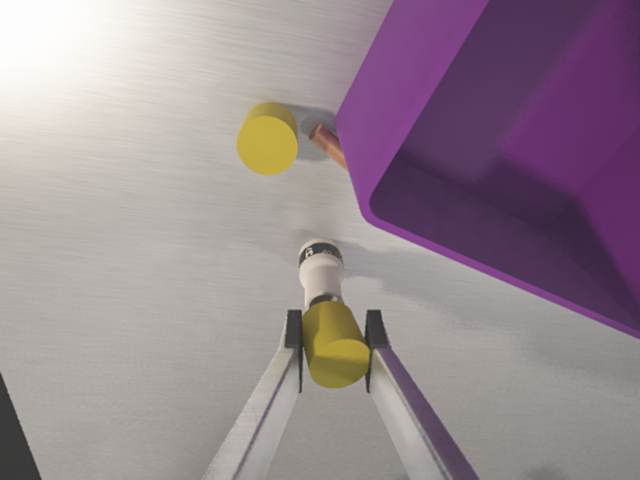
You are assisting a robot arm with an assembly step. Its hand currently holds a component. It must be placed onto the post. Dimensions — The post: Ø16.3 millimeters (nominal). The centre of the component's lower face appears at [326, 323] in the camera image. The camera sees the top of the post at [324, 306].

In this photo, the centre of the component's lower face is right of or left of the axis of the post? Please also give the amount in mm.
0.1 mm right
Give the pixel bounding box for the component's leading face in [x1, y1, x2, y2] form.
[298, 300, 353, 345]
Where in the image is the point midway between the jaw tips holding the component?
[333, 333]
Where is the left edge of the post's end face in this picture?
[305, 308]
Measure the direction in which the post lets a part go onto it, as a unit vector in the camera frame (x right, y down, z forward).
[-0.05, -0.52, 0.85]
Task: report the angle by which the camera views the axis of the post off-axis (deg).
41.6
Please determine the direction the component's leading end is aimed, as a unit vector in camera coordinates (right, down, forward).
[-0.20, -0.43, 0.88]
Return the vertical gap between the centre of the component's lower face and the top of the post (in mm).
10.7
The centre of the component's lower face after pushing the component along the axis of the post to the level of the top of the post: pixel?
[324, 305]
